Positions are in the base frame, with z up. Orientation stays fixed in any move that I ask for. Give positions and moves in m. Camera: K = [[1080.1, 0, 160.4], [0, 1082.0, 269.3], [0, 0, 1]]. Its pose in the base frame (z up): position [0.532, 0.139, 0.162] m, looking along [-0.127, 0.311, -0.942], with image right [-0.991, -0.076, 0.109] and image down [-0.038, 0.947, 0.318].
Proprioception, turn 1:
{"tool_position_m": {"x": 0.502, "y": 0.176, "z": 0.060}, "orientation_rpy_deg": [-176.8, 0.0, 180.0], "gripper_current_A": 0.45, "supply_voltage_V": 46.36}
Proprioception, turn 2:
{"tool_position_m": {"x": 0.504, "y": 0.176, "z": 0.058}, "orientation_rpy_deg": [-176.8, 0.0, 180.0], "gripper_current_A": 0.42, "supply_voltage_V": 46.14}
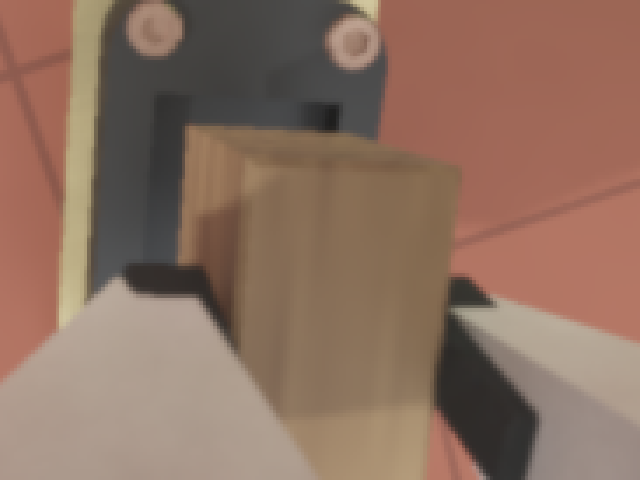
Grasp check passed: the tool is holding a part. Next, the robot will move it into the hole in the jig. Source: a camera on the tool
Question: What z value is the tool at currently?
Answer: 0.058
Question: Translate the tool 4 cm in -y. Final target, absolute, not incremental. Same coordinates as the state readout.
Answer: {"x": 0.504, "y": 0.136, "z": 0.058}
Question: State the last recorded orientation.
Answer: [-176.8, 0.0, 180.0]
